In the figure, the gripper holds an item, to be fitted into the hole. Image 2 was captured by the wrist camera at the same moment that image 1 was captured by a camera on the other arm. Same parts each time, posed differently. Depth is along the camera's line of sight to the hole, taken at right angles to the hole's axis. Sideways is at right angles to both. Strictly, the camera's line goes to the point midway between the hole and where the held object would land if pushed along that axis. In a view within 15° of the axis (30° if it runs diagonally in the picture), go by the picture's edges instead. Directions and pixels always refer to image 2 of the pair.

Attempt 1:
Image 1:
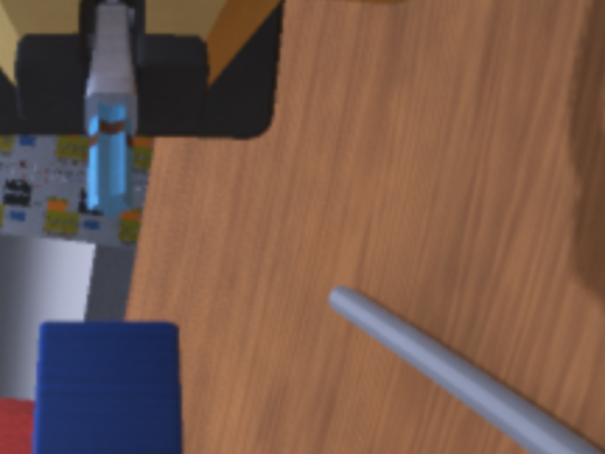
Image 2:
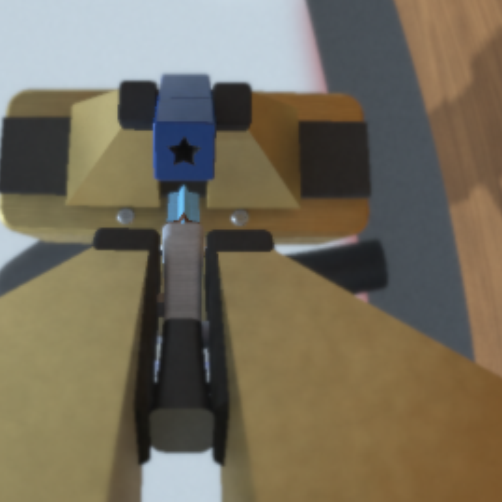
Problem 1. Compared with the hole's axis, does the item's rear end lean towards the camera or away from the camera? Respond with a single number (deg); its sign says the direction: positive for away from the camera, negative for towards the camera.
0
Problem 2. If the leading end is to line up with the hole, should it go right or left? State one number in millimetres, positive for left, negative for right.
0.0
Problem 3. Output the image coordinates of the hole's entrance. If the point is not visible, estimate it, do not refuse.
[184, 152]
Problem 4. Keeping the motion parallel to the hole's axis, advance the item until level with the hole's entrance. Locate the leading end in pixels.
[184, 152]
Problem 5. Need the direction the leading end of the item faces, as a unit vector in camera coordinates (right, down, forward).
[-0.02, -0.41, 0.91]

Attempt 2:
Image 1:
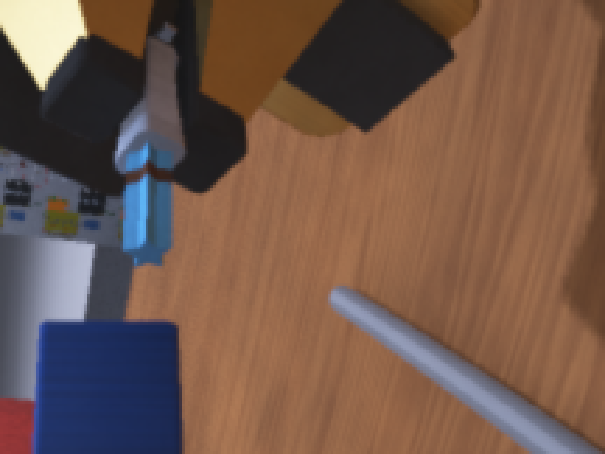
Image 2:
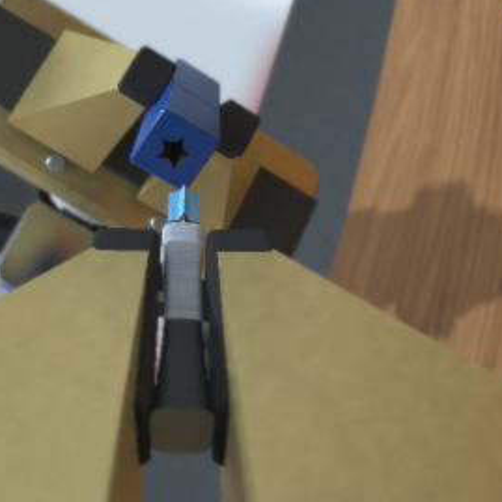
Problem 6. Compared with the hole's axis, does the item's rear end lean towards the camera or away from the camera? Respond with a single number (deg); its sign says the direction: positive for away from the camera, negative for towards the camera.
-1
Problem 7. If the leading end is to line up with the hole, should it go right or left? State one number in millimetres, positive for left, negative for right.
2.6
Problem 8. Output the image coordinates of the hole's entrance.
[174, 152]
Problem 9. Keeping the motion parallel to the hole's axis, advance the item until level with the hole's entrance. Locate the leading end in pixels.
[187, 168]
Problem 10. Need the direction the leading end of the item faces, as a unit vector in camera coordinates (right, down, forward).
[-0.02, -0.41, 0.91]

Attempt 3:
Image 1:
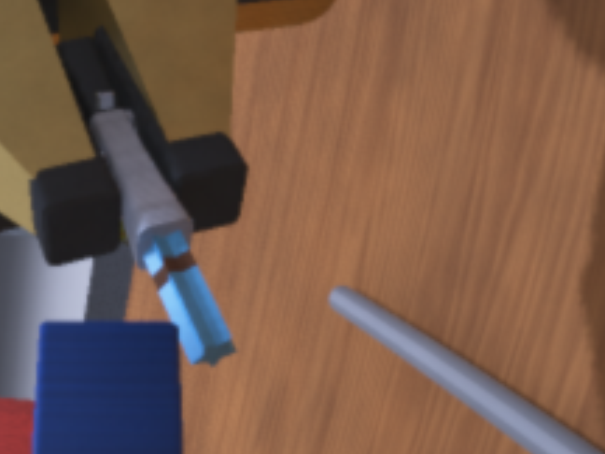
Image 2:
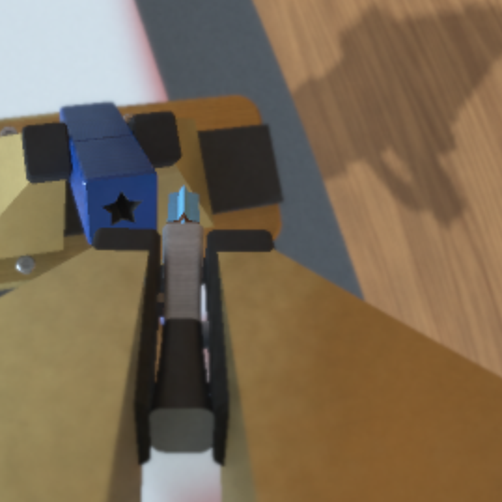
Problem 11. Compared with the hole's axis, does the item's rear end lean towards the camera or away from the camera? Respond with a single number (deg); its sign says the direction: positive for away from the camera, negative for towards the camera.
-9
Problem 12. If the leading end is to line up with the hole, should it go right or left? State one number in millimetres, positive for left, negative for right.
9.3
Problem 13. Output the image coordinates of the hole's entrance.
[122, 209]
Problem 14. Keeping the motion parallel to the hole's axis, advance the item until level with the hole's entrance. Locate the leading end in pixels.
[181, 194]
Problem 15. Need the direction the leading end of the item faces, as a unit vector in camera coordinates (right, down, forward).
[-0.02, -0.41, 0.91]

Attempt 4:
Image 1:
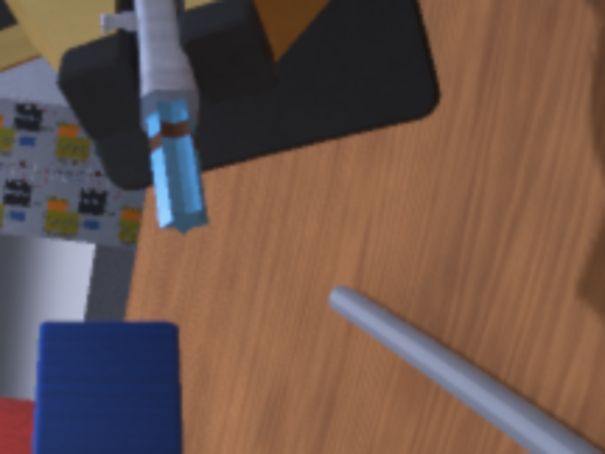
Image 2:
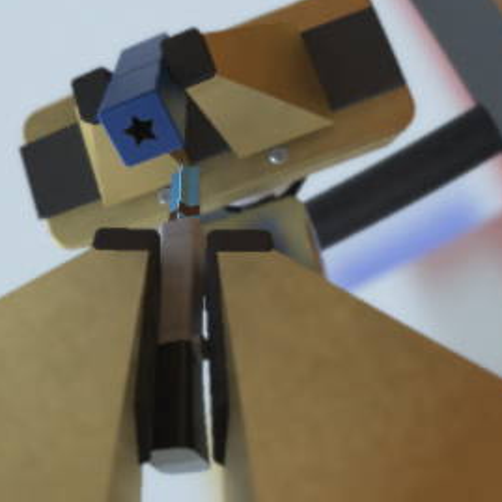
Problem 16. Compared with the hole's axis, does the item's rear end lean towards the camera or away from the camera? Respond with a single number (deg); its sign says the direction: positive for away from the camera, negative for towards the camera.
8
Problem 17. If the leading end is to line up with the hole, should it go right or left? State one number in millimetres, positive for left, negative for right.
8.2
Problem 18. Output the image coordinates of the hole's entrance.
[141, 130]
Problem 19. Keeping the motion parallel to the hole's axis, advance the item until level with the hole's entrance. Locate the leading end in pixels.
[188, 138]
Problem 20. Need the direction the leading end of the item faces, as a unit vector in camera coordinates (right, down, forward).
[0.01, -0.61, 0.79]

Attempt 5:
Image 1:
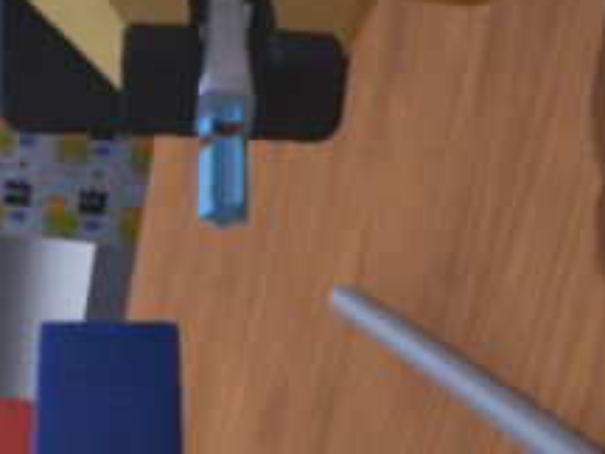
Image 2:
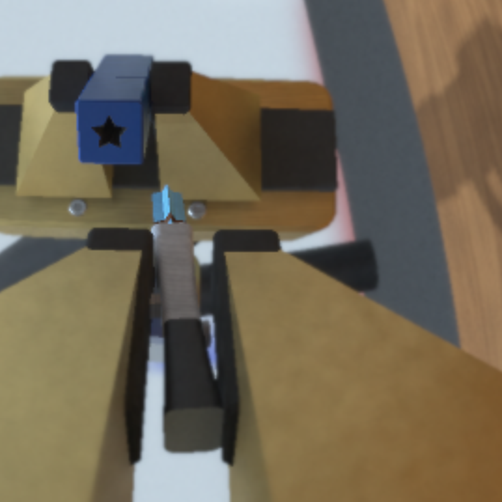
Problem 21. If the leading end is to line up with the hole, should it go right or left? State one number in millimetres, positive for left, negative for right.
11.1
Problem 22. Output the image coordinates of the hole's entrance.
[109, 133]
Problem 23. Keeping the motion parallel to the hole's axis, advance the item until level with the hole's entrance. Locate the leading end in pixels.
[169, 166]
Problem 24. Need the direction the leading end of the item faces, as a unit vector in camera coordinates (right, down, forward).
[-0.10, -0.41, 0.91]

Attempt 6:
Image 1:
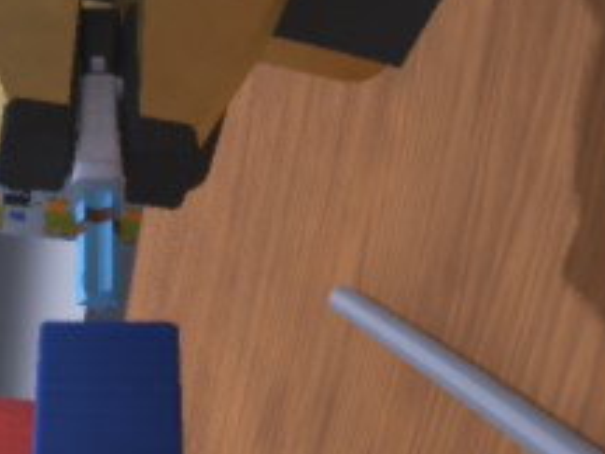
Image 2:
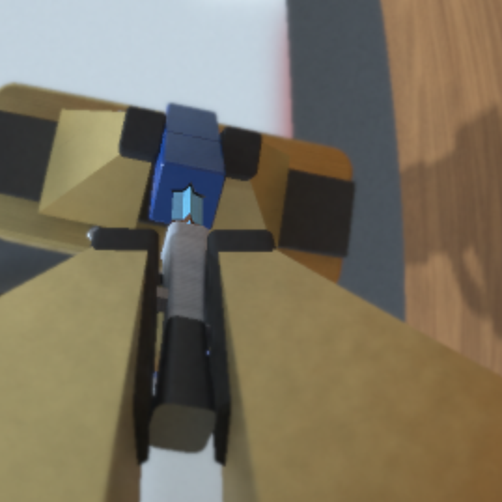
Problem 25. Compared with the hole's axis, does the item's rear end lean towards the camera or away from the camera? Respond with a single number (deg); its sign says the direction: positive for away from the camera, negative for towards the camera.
0
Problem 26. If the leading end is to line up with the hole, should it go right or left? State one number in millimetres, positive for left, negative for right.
-0.1
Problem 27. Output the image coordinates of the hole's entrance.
[187, 198]
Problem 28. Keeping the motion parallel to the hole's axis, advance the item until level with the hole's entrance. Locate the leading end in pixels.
[186, 173]
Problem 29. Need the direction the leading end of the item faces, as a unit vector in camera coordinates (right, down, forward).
[-0.01, -0.40, 0.92]
